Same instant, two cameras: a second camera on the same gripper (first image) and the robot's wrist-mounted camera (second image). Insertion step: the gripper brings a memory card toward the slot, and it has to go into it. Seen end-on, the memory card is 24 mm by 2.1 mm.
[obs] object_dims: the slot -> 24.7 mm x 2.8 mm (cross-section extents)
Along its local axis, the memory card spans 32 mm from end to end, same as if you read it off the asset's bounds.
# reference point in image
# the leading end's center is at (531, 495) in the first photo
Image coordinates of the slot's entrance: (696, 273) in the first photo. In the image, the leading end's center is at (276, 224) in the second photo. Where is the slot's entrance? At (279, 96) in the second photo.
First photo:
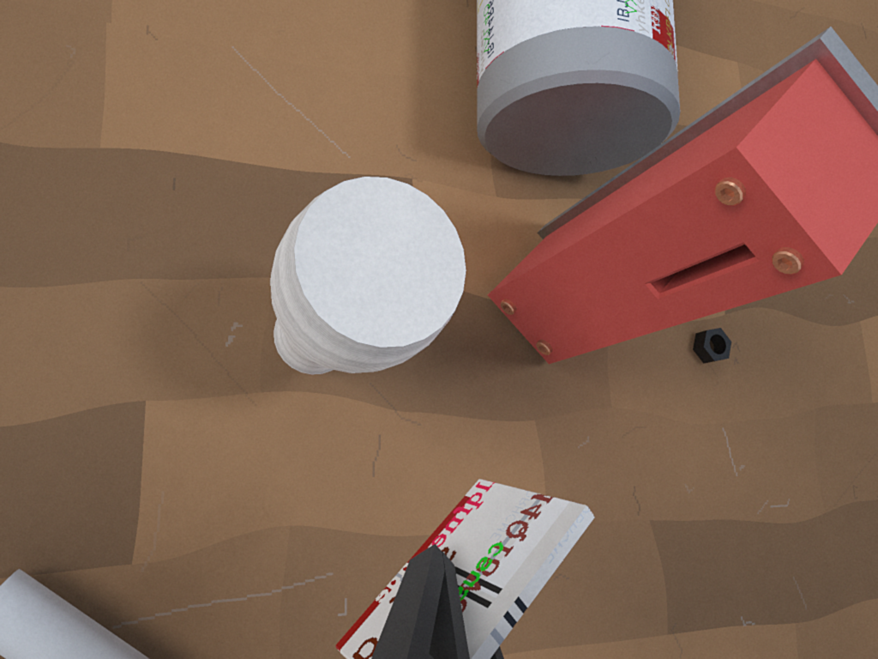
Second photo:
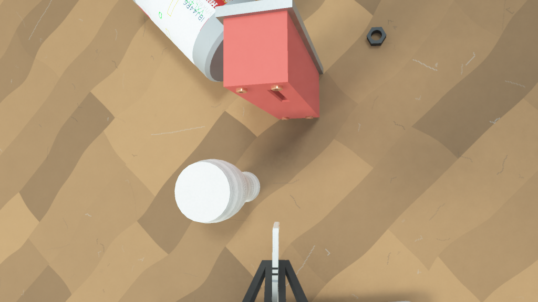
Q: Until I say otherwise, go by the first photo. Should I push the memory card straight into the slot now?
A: Not yet. Swing the memory card's tail end 2° away from the viewer, pivoting on its leading end. Twist it 13° anticlockwise, as seen from its tail end. Shift the memory card 2.1 mm to the left and 6.2 mm away from the viewer. Then slide it straight in.

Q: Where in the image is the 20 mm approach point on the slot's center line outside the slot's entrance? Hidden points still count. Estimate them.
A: (637, 344)

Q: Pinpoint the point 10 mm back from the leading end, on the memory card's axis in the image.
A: (488, 548)

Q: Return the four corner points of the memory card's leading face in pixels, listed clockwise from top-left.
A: (479, 478), (587, 504), (595, 516), (487, 487)

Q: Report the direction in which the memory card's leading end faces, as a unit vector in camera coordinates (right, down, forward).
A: [0.65, -0.63, 0.42]

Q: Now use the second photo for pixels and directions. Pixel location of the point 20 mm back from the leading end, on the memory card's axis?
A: (275, 274)

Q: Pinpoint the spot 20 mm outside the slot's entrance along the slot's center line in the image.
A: (279, 141)

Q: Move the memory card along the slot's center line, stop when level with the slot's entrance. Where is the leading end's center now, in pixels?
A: (275, 93)

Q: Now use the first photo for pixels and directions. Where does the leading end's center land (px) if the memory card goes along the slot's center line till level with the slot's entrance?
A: (721, 261)
